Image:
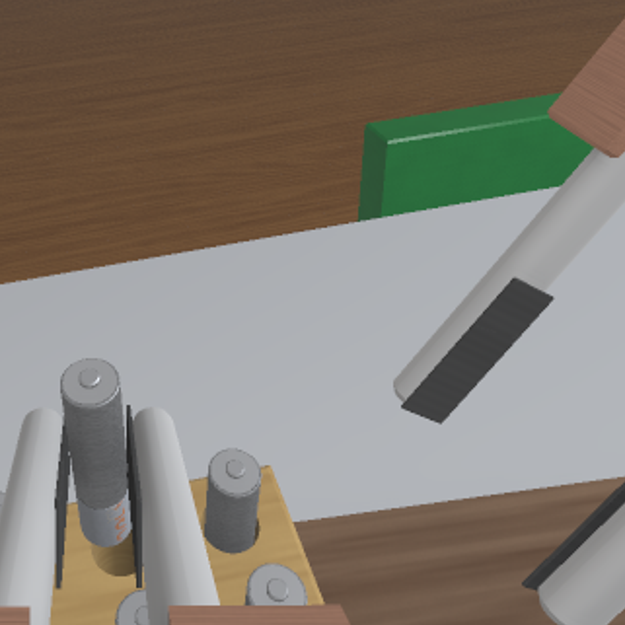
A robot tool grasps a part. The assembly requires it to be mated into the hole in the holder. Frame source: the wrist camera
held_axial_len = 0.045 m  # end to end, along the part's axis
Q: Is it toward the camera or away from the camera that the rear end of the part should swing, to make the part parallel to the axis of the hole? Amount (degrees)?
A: 0 degrees

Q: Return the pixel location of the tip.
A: [106, 522]

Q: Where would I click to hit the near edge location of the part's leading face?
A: [107, 546]

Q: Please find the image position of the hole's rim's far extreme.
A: [118, 518]

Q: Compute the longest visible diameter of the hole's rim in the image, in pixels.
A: 59 px

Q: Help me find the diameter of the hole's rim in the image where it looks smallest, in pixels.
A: 58 px

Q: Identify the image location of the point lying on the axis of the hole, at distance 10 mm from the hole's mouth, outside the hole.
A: [119, 519]

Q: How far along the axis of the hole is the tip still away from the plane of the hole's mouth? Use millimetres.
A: 9 mm

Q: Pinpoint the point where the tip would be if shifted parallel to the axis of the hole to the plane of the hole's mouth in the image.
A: [107, 546]
